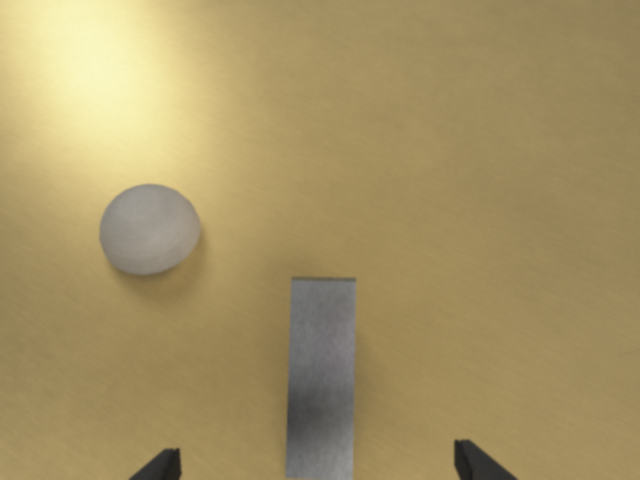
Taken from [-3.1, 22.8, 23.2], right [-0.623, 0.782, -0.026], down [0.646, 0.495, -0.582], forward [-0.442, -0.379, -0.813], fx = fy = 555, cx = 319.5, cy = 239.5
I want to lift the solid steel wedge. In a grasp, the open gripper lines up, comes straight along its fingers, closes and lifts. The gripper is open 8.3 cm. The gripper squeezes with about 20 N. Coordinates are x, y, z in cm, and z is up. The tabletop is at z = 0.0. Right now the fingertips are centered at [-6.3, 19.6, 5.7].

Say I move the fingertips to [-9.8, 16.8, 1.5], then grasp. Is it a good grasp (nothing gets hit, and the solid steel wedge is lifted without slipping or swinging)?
Yes

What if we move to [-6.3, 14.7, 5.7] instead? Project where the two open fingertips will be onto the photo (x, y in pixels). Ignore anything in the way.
[80, 366] and [326, 358]

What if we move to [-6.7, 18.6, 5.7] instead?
[169, 428] and [432, 420]

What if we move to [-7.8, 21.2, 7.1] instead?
[248, 439] and [540, 430]

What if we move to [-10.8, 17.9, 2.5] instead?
[253, 358] and [461, 352]

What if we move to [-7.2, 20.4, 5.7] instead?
[220, 453] and [491, 444]

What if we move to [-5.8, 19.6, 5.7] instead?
[170, 472] and [446, 464]
